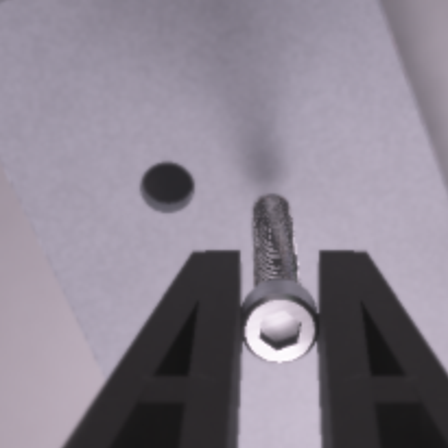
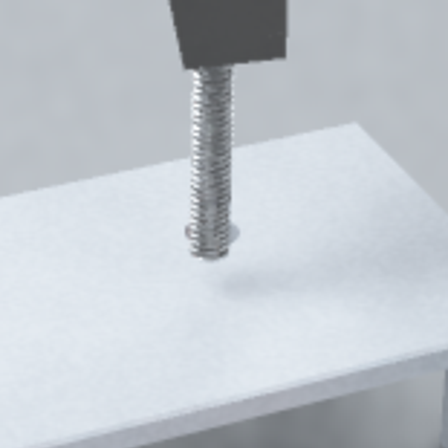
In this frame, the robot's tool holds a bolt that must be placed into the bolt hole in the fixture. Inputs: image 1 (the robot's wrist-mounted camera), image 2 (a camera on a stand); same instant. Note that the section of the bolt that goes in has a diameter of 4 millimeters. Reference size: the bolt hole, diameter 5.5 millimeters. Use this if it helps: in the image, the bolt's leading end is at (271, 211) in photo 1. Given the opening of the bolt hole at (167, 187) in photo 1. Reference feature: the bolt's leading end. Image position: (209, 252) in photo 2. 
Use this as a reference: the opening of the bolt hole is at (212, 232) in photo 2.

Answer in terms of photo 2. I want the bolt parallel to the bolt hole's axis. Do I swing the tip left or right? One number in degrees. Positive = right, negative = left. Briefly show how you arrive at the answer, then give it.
Tip at (209, 252)
10 mm back along its center line: (211, 161)
If it were straight, that would be at (211, 162)
The difference has a component of 0.7 px left
At about 10.72 px/mm, that's 0.7 / 10.72 = 0.1 mm
Its rear end leans asin(0.1 / 10) = 1° that way, so its tip points right
Answer: -1
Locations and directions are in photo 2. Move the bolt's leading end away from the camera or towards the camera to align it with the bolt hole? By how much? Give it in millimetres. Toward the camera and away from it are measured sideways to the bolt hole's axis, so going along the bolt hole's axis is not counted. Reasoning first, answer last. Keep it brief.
Photo 2: tip at (209, 252), bolt hole at (212, 232)
Photo 1: tip at (271, 211), bolt hole at (167, 187)
Let g be the gap along the axis, d the offset away from photo 2's camera, and s the offset to the right in photo 2
s ≈ -0.2 mm
In photo 2 it looks -2.0 mm out along the axis: 0.85 g + 0.53 d = -2.0
In photo 1 it looks 10.4 mm across the axis (right is positive): -1.0 d - 0.04 s = 10.4
Solving: g = 4.1 mm, d = -10.4 mm
Answer: 10.4 mm away
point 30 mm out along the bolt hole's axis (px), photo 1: (153, 315)
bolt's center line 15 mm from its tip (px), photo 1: (276, 272)
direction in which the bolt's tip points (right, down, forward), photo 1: [-0.03, -0.32, 0.95]
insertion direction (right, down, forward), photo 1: [-0.05, -0.31, 0.95]
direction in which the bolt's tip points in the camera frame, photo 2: [-0.01, 0.87, 0.49]
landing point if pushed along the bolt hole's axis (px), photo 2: (207, 289)
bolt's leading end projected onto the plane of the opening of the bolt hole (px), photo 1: (270, 196)
